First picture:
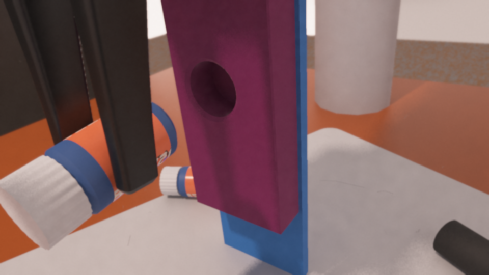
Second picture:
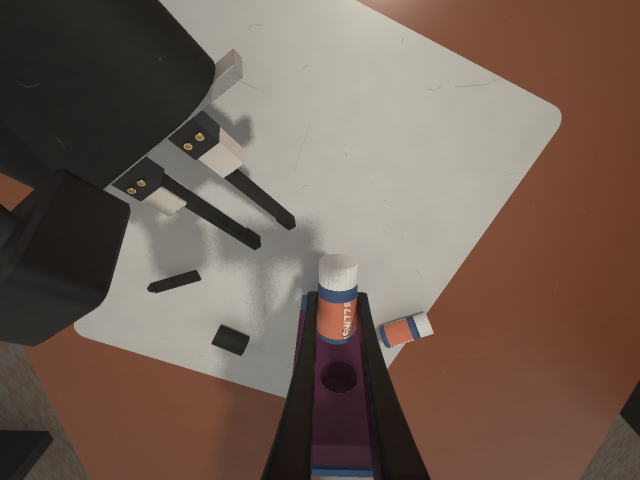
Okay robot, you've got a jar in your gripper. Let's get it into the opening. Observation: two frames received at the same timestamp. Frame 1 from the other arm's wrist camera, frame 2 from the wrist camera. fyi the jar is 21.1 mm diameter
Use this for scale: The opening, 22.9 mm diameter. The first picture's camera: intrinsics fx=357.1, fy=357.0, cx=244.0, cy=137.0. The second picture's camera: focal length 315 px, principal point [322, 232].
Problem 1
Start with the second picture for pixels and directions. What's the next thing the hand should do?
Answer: Swing the jar's rear end 6° towards the camera, pivoting on its leading end. Move the jar 3.0 mm right. Then push it straight in.
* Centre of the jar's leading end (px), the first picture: [156, 124]
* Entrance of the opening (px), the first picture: [209, 91]
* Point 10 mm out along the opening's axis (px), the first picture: [192, 100]
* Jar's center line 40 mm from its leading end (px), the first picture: [41, 203]
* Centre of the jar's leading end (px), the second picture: [336, 334]
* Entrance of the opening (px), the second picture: [339, 374]
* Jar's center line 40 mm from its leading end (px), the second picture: [338, 270]
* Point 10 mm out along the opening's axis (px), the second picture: [339, 362]
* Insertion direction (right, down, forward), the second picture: [-0.02, 0.91, 0.42]
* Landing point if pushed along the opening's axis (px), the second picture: [334, 374]
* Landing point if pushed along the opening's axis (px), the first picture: [215, 92]
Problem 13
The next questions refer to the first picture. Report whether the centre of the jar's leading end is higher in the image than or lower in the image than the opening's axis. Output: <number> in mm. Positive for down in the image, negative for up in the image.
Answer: 1.5
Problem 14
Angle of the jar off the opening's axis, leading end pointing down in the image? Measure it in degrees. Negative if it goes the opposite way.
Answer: -5
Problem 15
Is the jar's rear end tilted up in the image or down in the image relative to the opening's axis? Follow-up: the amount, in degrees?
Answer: Down, 5°
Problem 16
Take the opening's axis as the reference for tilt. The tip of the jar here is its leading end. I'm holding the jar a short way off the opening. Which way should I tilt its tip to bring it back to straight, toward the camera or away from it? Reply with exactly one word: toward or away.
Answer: away
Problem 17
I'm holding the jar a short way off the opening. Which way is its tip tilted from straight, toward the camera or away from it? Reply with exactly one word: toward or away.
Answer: toward
